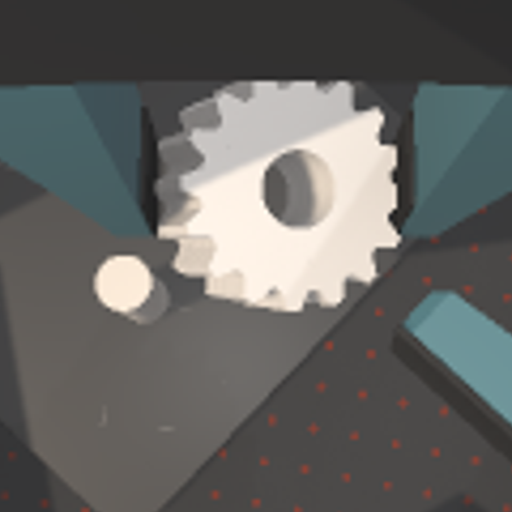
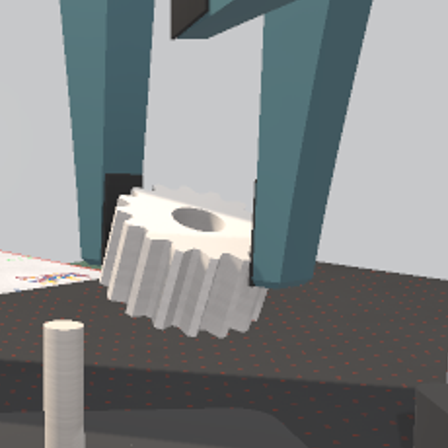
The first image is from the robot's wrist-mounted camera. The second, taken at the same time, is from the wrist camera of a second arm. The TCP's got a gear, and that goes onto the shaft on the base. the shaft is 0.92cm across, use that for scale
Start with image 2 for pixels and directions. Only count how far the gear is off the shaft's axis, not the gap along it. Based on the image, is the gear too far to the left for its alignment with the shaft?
No

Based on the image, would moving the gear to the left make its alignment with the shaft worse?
No

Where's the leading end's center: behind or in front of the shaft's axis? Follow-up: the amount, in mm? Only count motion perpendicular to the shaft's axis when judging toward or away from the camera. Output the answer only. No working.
in front, 2 mm

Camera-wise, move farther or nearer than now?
Farther

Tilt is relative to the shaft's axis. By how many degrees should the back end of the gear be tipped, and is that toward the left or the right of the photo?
12°, toward the left.

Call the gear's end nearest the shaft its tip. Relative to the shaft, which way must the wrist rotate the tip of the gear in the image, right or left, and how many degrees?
Right, 12 degrees

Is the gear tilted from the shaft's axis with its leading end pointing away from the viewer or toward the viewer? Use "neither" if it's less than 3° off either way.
away

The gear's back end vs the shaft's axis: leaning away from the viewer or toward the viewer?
toward
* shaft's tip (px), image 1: (123, 282)
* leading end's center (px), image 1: (255, 194)
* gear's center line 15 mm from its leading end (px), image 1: (291, 190)
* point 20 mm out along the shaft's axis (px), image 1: (106, 270)
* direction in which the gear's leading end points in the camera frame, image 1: [-0.34, -0.20, 0.92]
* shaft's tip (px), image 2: (63, 324)
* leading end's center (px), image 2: (177, 292)
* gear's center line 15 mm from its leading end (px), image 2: (194, 232)
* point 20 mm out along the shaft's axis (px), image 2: (63, 238)
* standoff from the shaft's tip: 8 mm
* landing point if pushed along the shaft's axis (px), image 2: (177, 329)
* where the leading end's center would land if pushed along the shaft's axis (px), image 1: (255, 202)

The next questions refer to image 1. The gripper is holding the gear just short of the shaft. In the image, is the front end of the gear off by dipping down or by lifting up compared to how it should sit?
up

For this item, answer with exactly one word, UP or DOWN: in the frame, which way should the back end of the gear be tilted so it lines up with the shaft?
UP

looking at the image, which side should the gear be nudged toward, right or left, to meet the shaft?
left

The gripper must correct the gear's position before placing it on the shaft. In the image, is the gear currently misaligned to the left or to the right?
To the right
